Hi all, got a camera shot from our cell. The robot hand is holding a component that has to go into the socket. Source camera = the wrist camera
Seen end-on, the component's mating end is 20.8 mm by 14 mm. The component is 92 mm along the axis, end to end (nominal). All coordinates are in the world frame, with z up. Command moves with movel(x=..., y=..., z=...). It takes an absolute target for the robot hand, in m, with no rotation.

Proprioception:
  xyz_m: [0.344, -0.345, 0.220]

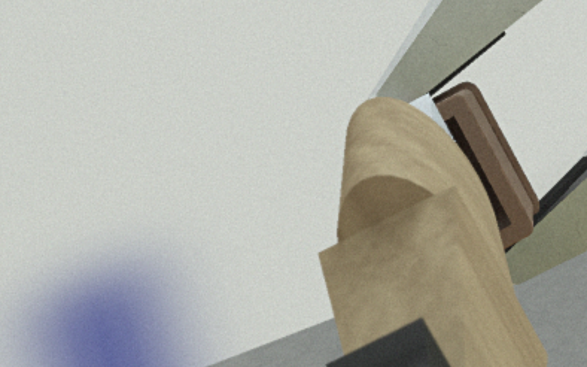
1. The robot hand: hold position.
movel(x=0.344, y=-0.345, z=0.220)
